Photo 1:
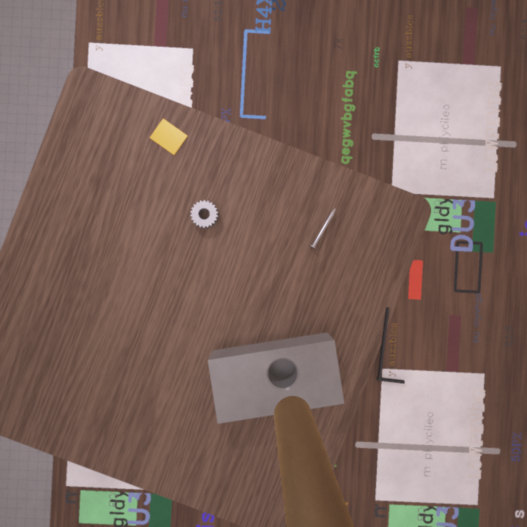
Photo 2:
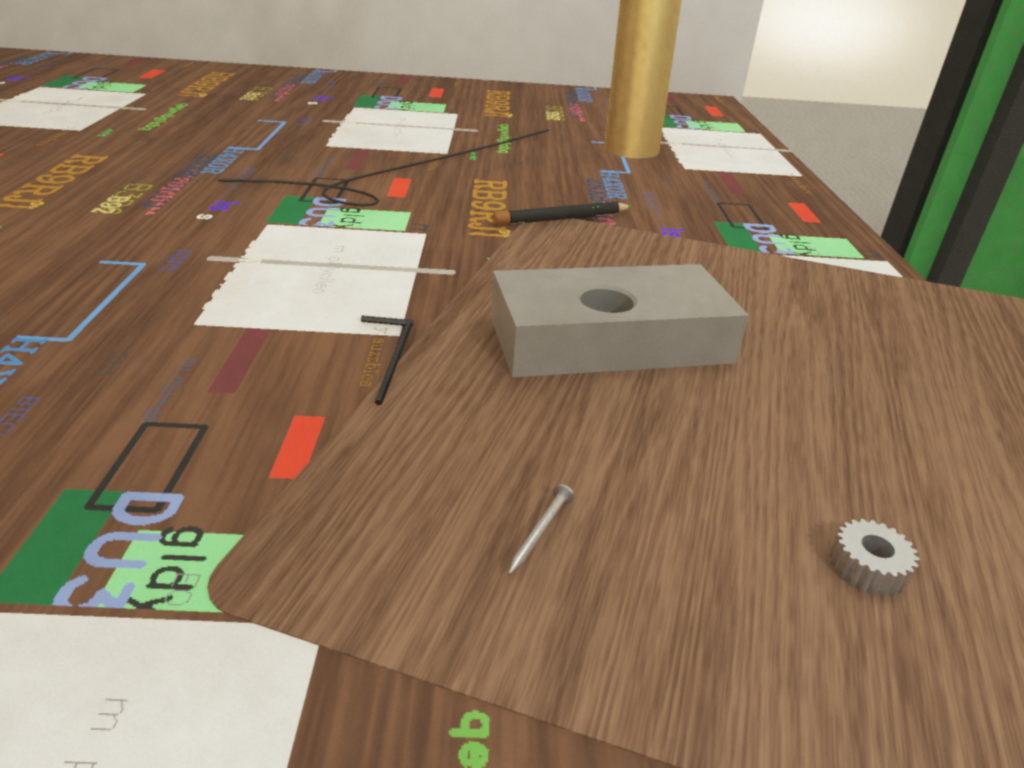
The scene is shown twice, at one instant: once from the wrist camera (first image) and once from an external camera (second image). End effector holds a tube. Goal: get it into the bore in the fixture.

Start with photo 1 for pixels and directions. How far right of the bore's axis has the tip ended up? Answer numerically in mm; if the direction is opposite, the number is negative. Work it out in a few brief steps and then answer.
Tip at (292, 414), bore at (282, 374)
Gap along the axis ≈ 79.0 mm
Pushed straight in, it lands at (283, 368)
Its miss has a component of 1.3 px right
Scale that way ≈ 1.04 px/mm
Offset = 1.3 / 1.04 = 1.2 mm
Answer: 1.2
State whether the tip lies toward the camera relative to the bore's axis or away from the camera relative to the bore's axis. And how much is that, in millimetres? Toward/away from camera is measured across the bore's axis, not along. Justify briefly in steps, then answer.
Photo 1: tip at (292, 414), bore at (282, 374)
Photo 2: tip at (631, 149), bore at (607, 298)
Let g be the gap along the axis, d the offset away from photo 1's camera, and s the offset to the right in photo 1
s ≈ 1.3 mm
In photo 1 it looks 25.6 mm out along the axis: 0.38 g + 0.92 d - 0.01 s = 25.6
In photo 2 it looks 68.3 mm out along the axis: 0.89 g + 0.41 d - 0.18 s = 68.3
Solving: g = 79.3 mm, d = -4.9 mm
Answer: toward, 4.9 mm
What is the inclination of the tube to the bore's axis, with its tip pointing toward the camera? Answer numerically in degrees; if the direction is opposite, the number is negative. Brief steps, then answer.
If it were straight, the tube would be seen about 30° from end-on
It's seen about 30° from end-on
Its back end leans 30 - 30 = 0°
Answer: 0
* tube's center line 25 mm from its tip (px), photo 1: (298, 438)
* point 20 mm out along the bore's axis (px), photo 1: (284, 383)
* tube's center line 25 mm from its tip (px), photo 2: (638, 92)
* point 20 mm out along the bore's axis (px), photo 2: (612, 263)
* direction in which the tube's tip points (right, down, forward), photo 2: [-0.04, 0.83, 0.55]
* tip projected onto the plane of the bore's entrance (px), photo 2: (608, 303)
